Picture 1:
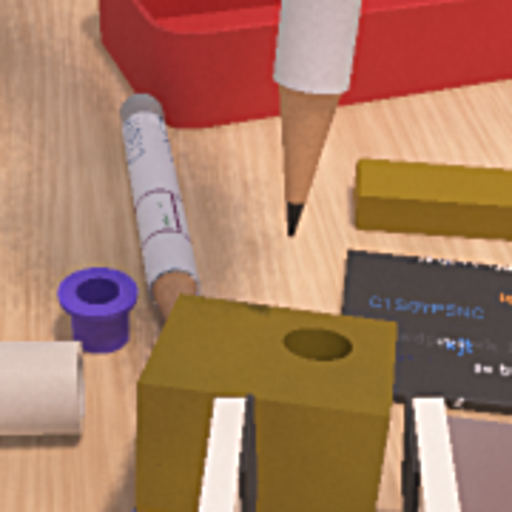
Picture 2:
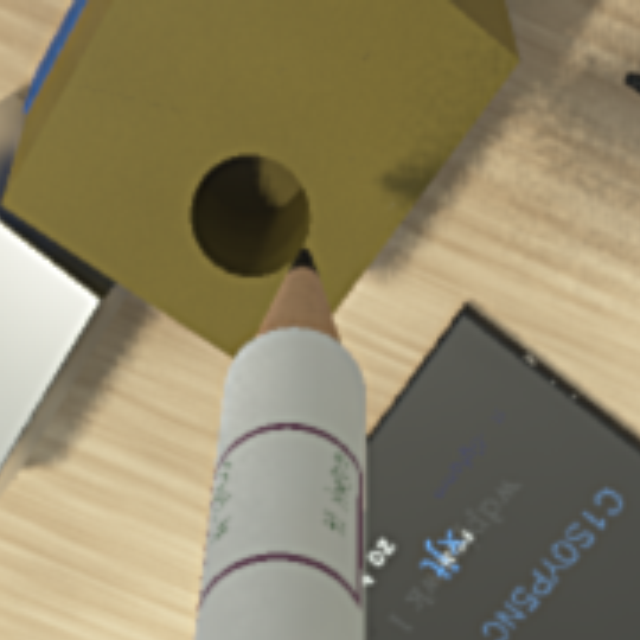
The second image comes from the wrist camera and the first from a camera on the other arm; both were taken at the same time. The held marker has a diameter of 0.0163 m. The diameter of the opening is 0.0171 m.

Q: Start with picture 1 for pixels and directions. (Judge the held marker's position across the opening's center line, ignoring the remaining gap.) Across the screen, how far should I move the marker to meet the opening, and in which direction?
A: 9.1 mm to the right
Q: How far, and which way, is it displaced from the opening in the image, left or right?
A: 9.1 mm left
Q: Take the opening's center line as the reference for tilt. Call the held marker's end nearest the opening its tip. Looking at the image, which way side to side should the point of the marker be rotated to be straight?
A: Right
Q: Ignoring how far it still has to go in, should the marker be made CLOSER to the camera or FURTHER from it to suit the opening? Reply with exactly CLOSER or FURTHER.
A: CLOSER
